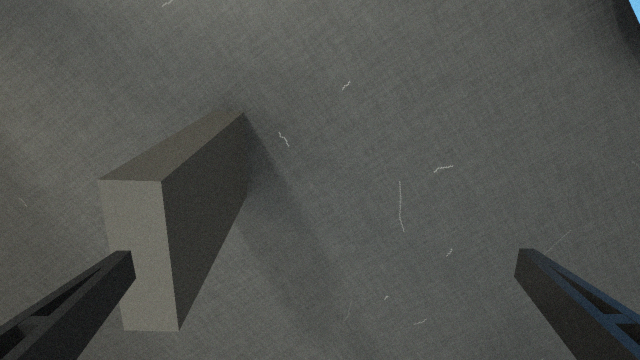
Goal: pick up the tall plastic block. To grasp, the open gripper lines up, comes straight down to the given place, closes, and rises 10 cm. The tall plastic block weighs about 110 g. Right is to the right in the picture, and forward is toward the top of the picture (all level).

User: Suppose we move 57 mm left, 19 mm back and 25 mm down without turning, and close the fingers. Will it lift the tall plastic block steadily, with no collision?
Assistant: Yes
